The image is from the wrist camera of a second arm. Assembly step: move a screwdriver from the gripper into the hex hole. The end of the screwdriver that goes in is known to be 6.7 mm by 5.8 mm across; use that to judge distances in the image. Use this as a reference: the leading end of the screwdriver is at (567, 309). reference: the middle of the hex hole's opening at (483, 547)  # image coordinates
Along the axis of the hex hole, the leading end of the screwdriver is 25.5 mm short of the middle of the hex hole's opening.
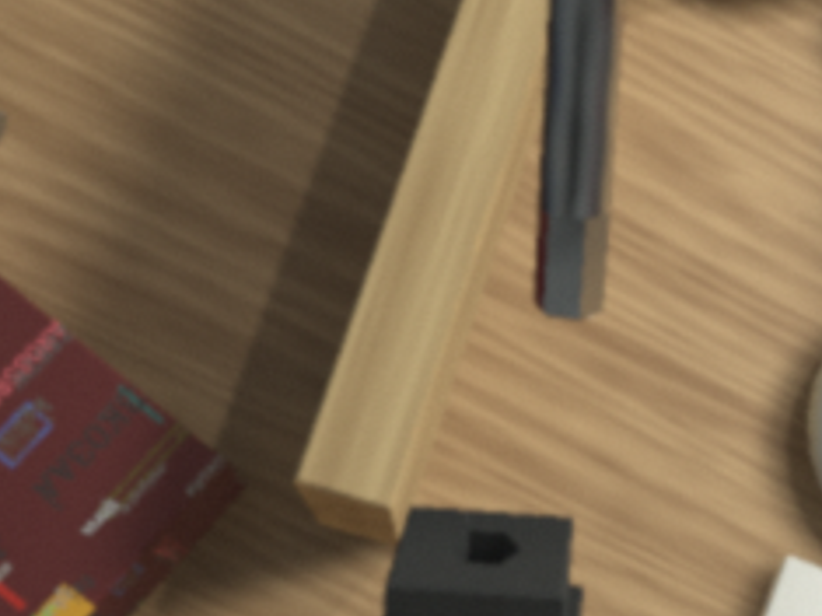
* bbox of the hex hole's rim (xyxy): [447, 530, 519, 565]
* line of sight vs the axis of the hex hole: 60 degrees
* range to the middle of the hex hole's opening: 16.8 cm
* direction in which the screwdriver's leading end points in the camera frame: [-0.09, 0.92, 0.38]
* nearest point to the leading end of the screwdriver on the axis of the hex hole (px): (494, 305)
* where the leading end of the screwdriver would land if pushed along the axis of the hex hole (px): (552, 550)
